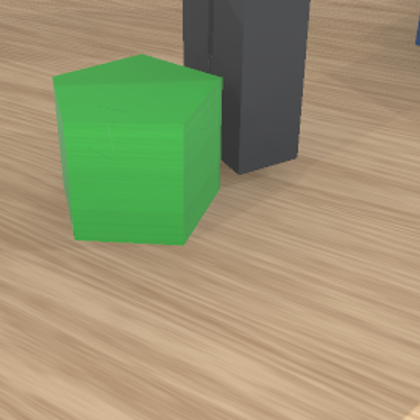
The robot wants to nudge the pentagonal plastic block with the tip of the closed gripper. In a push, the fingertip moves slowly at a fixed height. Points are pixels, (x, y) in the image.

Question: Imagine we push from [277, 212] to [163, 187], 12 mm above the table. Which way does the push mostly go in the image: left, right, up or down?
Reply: left

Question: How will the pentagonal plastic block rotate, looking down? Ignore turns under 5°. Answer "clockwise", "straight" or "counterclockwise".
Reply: clockwise
